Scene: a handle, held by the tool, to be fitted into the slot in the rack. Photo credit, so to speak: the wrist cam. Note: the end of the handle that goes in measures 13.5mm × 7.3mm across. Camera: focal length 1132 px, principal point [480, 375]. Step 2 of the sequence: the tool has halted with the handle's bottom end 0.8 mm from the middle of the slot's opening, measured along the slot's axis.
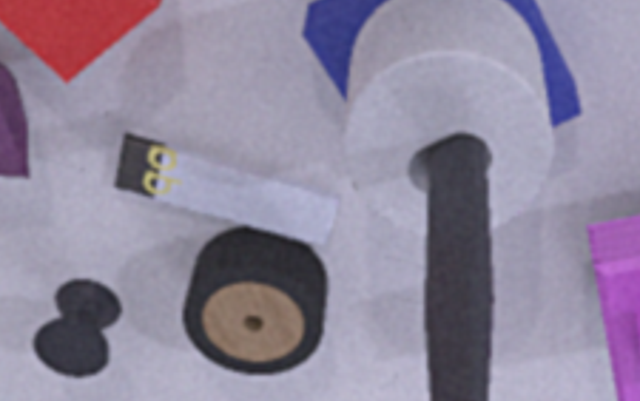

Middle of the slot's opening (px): [449, 164]

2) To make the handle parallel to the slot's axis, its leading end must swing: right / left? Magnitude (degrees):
1° left

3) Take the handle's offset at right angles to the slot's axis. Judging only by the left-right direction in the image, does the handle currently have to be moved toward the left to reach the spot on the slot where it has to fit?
Yes
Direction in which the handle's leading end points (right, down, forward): [-0.02, -0.64, 0.77]
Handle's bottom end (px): [457, 150]

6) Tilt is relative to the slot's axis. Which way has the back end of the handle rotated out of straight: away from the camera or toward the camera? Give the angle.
Toward the camera, 2°

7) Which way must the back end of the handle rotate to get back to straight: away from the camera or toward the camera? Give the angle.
Away from the camera, 2°
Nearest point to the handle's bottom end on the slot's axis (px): [449, 166]
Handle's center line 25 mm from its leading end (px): [458, 209]
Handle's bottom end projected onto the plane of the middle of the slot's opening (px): [457, 148]

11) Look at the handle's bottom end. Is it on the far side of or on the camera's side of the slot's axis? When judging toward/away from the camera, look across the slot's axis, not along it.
Camera's side
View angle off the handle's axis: 28°
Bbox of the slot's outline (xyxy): [407, 132, 491, 195]
